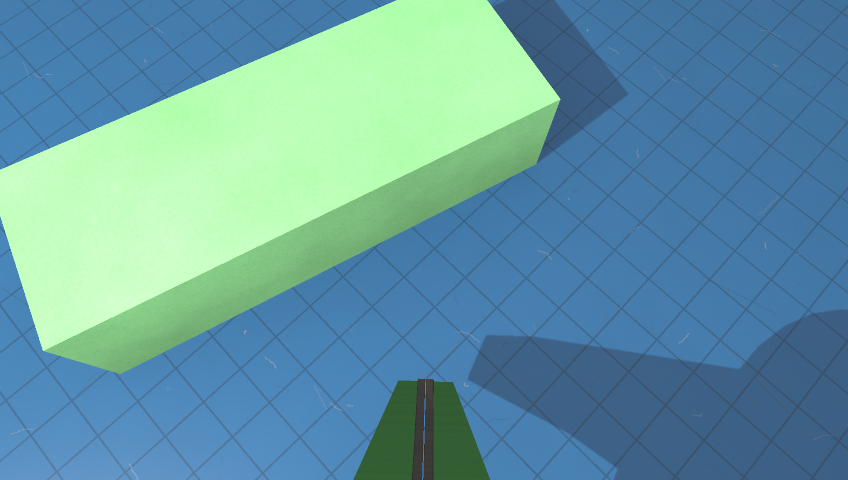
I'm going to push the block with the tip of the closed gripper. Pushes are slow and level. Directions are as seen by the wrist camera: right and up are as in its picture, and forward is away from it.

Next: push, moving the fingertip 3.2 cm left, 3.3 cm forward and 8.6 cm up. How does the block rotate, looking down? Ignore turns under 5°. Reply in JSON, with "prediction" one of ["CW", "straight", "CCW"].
{"prediction": "CCW"}
